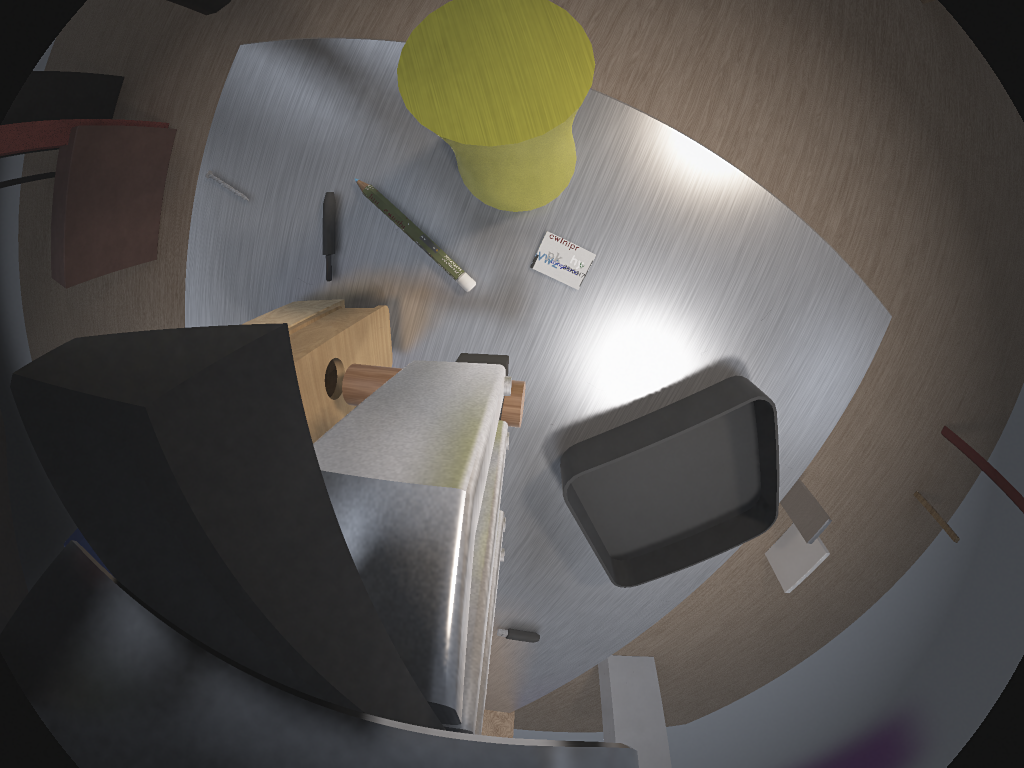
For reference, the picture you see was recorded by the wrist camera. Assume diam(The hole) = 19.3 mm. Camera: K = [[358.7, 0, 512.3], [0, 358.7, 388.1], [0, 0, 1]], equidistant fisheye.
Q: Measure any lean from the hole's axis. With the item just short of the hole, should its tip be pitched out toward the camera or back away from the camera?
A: Out toward the camera

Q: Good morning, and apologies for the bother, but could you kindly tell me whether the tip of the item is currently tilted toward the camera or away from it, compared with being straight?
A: Away

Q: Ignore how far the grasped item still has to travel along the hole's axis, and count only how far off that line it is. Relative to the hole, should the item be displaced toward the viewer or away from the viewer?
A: Away from the viewer

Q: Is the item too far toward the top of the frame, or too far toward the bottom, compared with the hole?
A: Too far toward the bottom

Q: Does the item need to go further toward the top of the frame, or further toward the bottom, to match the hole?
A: Further toward the top

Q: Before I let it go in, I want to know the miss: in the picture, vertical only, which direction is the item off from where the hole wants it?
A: Down

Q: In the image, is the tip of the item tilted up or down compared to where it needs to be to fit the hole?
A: up
